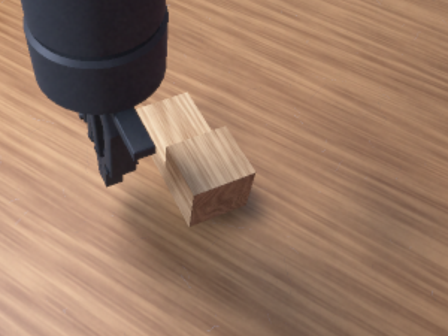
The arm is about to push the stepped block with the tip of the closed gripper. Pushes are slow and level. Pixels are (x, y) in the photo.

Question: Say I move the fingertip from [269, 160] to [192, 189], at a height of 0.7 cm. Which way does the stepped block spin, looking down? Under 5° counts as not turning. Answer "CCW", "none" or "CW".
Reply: CW
